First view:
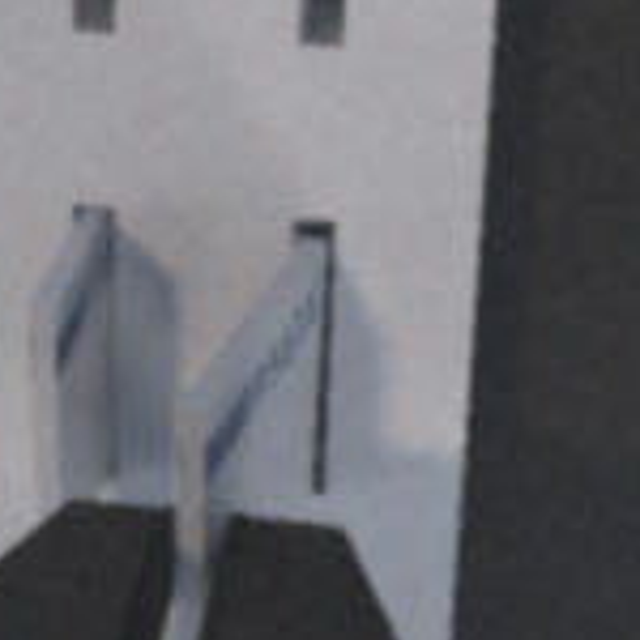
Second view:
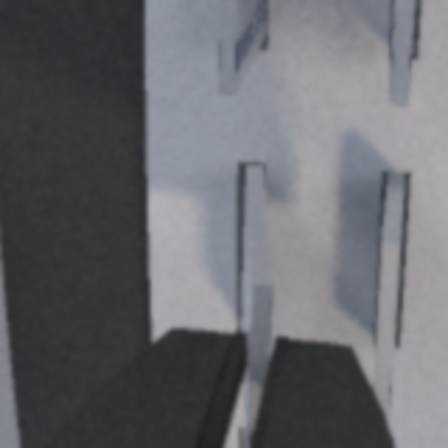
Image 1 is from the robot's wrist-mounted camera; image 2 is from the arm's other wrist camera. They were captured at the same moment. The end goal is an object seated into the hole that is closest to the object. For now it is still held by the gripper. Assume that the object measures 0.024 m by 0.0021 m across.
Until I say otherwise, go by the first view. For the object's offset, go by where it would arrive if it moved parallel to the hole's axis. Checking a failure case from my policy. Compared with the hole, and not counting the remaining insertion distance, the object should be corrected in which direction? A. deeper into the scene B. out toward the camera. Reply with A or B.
B
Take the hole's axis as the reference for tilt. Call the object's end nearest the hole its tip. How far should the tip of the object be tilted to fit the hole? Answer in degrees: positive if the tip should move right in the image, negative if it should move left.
-9°
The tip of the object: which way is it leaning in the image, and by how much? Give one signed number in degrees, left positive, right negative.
-9°
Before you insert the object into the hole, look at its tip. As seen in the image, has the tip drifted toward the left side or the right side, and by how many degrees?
The right side, 9 degrees
